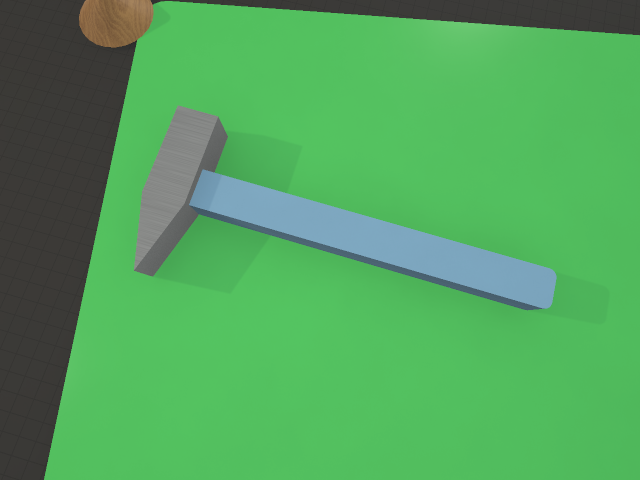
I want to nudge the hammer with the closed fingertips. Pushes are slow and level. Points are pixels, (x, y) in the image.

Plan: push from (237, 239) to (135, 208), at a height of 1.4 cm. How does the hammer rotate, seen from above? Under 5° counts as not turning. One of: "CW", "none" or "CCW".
CW
